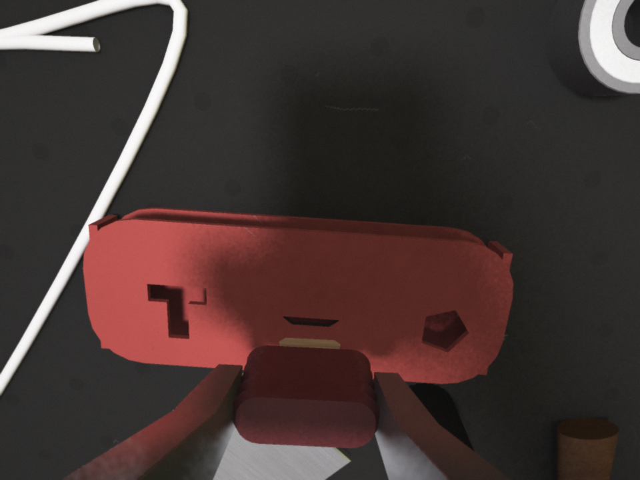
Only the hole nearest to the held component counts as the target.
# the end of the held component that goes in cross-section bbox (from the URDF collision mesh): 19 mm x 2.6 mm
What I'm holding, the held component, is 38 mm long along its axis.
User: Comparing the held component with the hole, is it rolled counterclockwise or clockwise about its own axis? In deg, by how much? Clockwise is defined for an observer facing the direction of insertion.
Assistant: 0.6° counterclockwise
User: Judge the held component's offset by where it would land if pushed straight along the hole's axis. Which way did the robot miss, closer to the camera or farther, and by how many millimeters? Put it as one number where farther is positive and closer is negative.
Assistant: +2 mm
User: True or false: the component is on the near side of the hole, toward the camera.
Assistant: False
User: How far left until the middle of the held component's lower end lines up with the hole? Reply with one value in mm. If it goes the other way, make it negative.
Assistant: 0
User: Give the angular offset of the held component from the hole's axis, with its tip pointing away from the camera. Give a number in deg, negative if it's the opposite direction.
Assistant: 2.6
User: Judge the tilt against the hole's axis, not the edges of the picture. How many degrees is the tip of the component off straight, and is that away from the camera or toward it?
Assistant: 2.6°, away from the camera
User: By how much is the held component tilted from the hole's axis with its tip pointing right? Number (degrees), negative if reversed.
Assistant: -1.0
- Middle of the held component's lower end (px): [309, 342]
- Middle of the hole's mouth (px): [310, 321]
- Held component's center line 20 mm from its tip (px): [308, 377]
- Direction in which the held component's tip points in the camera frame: [0.00, -0.26, 0.97]
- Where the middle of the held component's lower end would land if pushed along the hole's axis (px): [311, 327]
